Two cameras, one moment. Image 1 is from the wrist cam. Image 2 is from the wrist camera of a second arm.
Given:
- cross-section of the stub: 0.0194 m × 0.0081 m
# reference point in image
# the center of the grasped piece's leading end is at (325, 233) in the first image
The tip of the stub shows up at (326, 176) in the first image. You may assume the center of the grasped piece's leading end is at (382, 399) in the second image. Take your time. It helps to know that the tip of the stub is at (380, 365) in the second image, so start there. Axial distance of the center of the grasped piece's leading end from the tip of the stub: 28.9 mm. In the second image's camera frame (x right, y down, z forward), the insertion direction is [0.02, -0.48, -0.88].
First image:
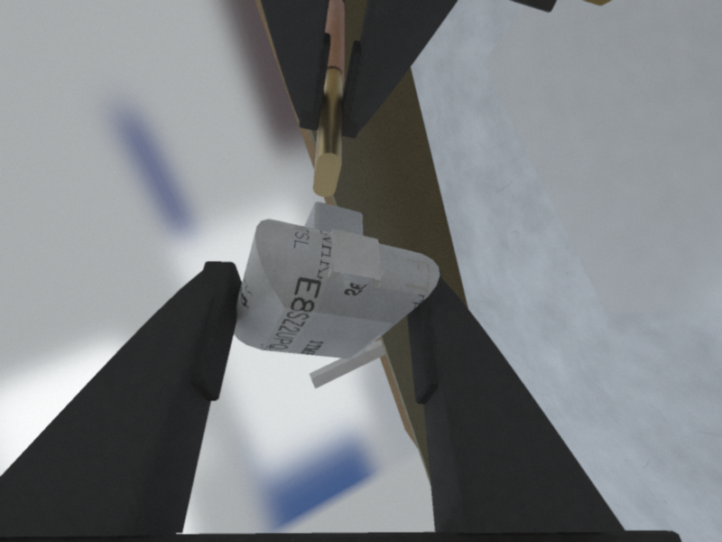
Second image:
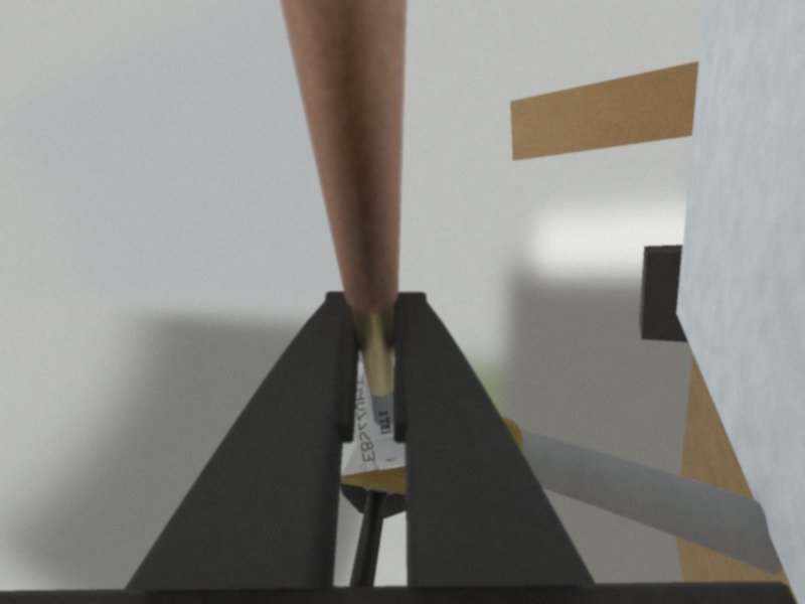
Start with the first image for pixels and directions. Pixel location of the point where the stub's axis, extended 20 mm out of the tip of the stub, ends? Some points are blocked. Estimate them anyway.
(324, 218)
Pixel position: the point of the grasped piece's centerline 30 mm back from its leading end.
(322, 330)
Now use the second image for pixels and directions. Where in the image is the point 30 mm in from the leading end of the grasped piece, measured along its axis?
(385, 413)
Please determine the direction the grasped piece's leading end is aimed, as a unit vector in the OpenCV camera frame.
[0.00, -0.44, -0.90]
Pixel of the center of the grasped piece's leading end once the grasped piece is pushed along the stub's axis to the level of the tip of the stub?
(380, 375)
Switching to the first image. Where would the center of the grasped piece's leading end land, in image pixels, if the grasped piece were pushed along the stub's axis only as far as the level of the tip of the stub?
(328, 168)
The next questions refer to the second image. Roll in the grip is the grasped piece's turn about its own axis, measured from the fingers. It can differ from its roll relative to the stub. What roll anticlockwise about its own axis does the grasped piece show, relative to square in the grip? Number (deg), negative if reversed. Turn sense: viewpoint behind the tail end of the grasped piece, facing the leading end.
-19
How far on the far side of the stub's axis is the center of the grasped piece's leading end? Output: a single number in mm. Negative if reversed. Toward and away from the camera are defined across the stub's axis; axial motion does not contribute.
-3.3
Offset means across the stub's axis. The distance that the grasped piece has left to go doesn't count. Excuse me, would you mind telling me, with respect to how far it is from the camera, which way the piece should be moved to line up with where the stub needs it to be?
Farther from the camera
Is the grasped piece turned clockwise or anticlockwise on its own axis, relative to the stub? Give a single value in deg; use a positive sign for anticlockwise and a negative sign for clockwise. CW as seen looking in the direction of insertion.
-9
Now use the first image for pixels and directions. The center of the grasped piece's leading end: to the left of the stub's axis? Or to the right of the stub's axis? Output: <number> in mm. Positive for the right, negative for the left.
0.5
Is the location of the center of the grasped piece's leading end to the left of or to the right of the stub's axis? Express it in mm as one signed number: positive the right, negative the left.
0.5
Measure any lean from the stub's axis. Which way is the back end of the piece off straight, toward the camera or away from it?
Away from the camera, by 3°.
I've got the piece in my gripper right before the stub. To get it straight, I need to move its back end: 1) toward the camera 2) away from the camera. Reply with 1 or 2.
1
